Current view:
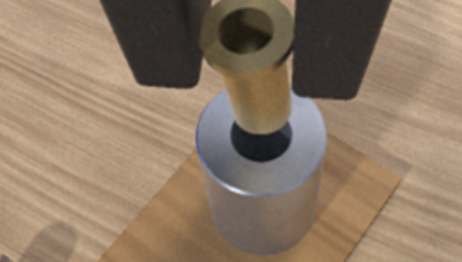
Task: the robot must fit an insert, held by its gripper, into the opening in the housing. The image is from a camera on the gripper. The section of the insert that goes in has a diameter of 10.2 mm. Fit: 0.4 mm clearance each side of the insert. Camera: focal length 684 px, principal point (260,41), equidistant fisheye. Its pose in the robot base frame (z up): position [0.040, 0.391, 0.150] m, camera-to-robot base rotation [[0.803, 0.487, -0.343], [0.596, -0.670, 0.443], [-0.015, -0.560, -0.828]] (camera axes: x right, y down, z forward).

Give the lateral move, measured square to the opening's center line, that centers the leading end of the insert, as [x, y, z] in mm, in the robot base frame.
[0.5, -1.0, 0.0]
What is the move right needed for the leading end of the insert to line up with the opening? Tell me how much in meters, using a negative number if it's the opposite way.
-0.0003
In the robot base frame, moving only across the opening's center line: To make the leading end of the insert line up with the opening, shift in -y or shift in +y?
-y
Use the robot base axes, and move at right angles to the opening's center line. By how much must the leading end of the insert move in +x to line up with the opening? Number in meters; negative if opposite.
0.0005
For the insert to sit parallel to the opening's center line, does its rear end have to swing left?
No
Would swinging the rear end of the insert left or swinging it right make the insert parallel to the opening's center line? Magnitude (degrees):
5° right
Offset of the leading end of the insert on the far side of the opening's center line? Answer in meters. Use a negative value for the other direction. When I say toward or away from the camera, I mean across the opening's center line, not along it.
0.0011
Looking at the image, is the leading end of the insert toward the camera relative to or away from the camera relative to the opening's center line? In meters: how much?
0.0011 m away
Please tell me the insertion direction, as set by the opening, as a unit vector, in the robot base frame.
[0.00, 0.00, -1.00]
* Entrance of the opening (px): (261,134)
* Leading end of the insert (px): (262,107)
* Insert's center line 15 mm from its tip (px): (251,58)
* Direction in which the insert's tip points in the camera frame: [0.10, 0.56, 0.82]
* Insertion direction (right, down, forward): [0.01, 0.56, 0.83]
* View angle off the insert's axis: 30°
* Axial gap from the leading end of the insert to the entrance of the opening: 0.0079 m
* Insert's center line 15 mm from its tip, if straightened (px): (260,59)
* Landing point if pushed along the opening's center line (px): (262,128)
